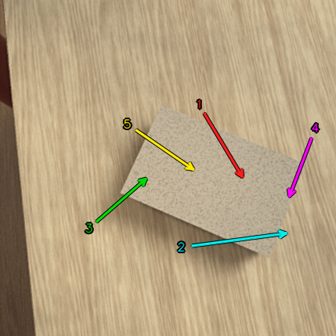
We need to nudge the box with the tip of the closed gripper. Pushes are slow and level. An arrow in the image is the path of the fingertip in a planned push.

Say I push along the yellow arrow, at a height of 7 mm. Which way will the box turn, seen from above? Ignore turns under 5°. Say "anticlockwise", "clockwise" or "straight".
straight
